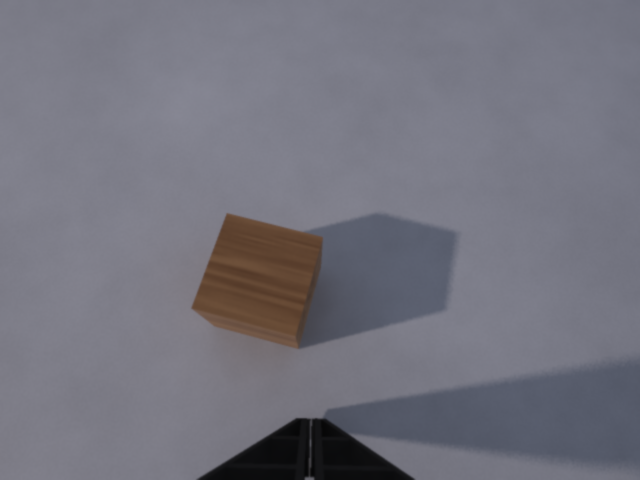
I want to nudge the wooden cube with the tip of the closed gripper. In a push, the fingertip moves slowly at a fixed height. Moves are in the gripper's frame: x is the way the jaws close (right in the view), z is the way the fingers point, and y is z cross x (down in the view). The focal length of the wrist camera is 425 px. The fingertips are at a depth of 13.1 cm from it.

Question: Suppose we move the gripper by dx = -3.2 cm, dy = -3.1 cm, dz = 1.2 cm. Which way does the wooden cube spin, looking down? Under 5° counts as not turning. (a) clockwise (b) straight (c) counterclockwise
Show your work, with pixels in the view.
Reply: The push goes from (310, 427) to (219, 317).
In the view, it goes mostly up.
The center of mass is at (264, 284). Projected to the push's height, it's at (267, 292).
The push's line passes left of the center of mass.
Pushing up, left of the center of mass, turns it clockwise.
Answer: a

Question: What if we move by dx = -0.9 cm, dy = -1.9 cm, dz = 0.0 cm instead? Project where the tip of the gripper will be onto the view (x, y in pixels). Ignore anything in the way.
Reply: (282, 366)
